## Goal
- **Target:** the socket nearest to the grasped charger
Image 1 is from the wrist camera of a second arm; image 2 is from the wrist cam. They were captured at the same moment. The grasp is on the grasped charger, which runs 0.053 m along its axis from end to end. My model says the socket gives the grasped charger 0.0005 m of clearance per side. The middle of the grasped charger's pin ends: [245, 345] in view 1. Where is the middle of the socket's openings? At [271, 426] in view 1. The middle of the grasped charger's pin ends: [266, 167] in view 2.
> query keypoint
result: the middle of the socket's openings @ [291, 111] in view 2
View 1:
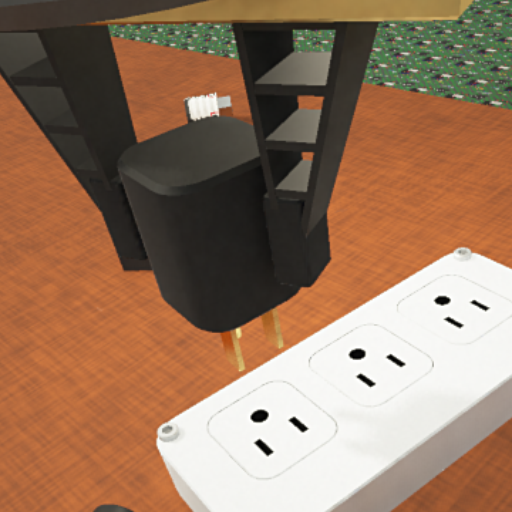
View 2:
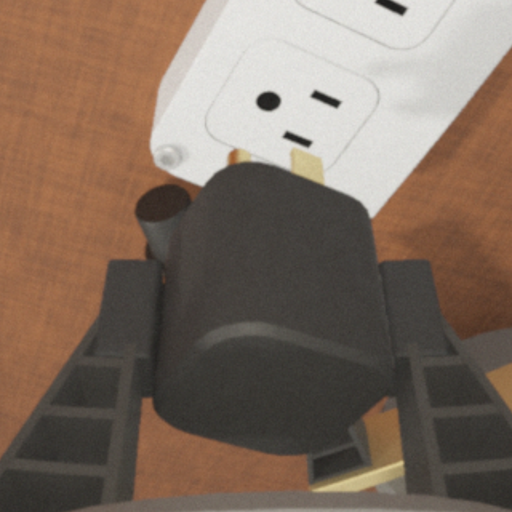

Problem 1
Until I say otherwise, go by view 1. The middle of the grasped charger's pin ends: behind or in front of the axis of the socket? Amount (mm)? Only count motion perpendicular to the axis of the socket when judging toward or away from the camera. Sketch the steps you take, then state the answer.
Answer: View 1: tip at [245, 345], socket at [271, 426]
View 2: tip at [266, 167], socket at [291, 111]
Let g be the gap along the axis, d the offset away from view 1's camera, and s the offset to the right in view 1
s ≈ -1.9 mm
In view 1 it looks 23.1 mm out along the axis: 0.69 g + 0.72 d + 0.01 s = 23.1
In view 2 it looks 10.3 mm out along the axis: 0.6 g - 0.69 d - 0.41 s = 10.3
Solving: g = 25.1 mm, d = 8.0 mm
Final answer: 8.0 mm behind

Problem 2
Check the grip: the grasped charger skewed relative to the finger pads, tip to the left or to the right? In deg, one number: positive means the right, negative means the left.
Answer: 0
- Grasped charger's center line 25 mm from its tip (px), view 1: [226, 266]
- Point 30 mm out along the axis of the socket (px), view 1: [253, 348]
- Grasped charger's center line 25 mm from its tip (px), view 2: [269, 262]
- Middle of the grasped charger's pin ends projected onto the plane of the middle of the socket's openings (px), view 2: [264, 92]
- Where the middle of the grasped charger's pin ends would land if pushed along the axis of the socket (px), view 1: [260, 409]

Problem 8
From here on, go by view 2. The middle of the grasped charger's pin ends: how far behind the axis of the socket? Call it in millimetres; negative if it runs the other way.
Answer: -5.6

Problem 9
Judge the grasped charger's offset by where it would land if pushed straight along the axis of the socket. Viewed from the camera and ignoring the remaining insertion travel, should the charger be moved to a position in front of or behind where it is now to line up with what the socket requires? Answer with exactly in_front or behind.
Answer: behind
